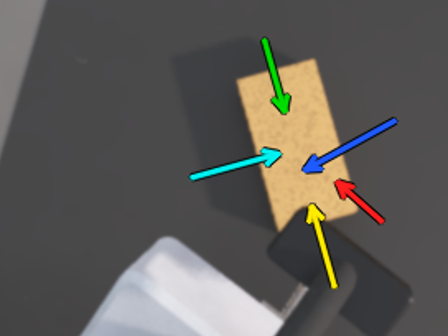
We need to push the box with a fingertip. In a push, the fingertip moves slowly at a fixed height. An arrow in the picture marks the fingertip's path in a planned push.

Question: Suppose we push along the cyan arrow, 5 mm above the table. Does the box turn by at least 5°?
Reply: No.
